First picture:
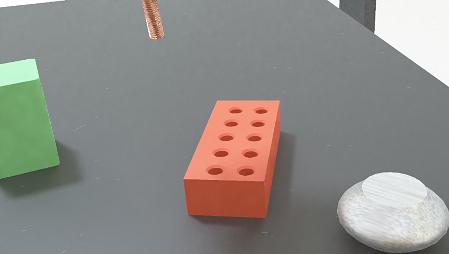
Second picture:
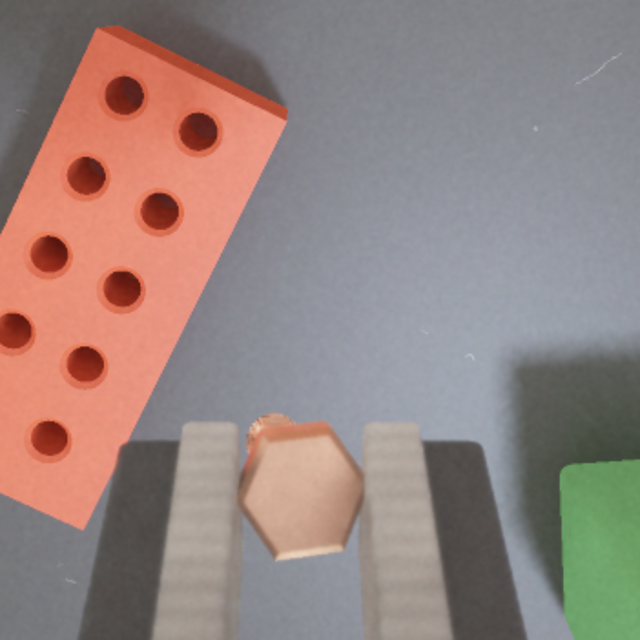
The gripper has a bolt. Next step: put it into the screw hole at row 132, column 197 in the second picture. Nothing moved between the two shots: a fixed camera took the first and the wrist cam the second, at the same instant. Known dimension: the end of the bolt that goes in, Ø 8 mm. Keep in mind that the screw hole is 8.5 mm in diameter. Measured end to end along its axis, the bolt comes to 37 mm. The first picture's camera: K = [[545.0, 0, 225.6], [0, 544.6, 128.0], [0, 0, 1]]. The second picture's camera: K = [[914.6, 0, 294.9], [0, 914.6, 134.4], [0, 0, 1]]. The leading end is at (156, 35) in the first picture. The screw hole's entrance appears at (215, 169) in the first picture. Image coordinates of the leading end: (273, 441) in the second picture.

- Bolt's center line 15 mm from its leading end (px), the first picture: (152, 13)
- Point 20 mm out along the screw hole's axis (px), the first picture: (212, 138)
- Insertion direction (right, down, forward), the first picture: [0.07, 0.89, 0.45]
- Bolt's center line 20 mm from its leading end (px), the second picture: (287, 465)
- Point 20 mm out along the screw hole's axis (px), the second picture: (187, 146)
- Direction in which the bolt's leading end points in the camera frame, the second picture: [-0.11, 0.18, 0.98]
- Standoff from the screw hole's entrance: 72.1 mm
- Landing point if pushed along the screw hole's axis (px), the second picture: (281, 287)
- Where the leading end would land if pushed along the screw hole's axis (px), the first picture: (172, 148)
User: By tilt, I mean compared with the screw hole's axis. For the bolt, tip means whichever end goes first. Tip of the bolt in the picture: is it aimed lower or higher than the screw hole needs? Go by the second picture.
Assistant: lower
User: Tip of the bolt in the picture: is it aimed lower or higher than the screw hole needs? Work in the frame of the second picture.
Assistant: lower
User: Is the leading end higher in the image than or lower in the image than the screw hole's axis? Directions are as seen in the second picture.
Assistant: Lower
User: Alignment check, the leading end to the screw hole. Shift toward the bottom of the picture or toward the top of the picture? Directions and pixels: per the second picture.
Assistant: Up
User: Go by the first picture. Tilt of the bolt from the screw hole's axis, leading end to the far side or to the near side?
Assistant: Far side
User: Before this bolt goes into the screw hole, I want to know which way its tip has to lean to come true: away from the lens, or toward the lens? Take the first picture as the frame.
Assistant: Toward the lens
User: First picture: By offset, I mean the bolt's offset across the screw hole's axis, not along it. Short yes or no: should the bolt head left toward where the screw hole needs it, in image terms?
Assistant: No
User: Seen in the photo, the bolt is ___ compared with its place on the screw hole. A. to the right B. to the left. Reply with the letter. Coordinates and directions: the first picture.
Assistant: B
